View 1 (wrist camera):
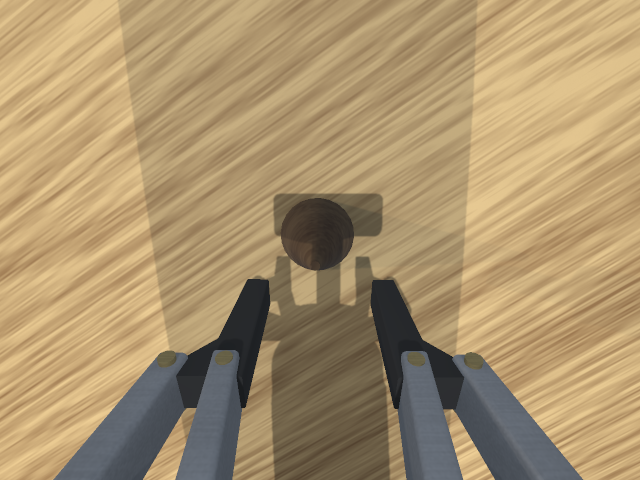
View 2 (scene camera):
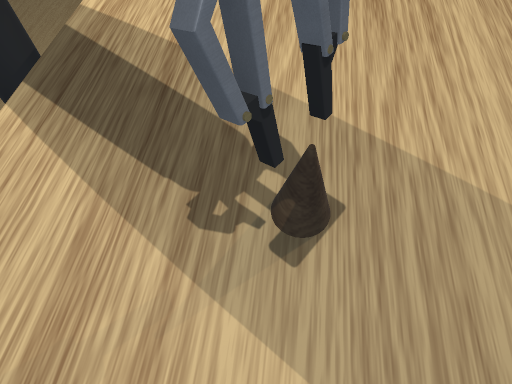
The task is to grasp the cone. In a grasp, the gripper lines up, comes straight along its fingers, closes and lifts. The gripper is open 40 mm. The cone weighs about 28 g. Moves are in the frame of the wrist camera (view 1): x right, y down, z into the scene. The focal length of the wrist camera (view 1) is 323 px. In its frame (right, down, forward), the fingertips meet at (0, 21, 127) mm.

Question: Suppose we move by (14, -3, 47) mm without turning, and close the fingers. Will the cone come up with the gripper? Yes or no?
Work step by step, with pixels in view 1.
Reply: Open fingertips: (309, 271) and (383, 272)
Their height above the table: 33 mm
Way in: a finger hits the cone at (308, 268).
Answer: No

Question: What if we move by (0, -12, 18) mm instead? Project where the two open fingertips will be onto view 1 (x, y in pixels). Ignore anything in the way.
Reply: (275, 259) and (364, 259)

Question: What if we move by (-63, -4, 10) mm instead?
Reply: (126, 279) and (220, 279)
